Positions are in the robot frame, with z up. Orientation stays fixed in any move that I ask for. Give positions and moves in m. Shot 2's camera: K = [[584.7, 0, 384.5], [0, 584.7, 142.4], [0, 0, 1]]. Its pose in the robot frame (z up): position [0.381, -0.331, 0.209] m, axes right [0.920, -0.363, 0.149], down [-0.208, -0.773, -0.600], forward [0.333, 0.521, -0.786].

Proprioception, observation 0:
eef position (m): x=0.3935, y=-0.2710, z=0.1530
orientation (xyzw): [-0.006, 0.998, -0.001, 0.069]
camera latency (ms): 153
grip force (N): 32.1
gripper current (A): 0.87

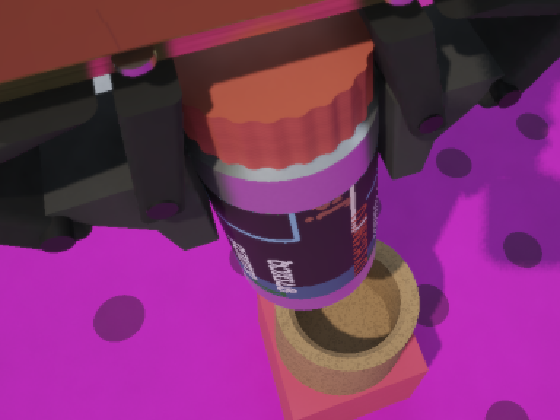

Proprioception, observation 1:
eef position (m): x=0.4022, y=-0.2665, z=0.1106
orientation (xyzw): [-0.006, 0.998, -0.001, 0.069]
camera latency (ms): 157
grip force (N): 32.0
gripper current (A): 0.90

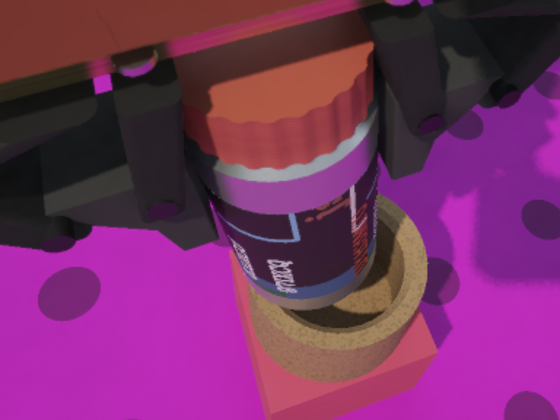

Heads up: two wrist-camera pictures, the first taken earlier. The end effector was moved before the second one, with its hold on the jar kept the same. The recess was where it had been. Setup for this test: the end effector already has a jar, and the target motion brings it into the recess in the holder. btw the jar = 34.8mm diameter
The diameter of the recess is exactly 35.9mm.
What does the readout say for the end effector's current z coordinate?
0.1106
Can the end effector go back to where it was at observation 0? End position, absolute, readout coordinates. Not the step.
x=0.3935, y=-0.2710, z=0.1530
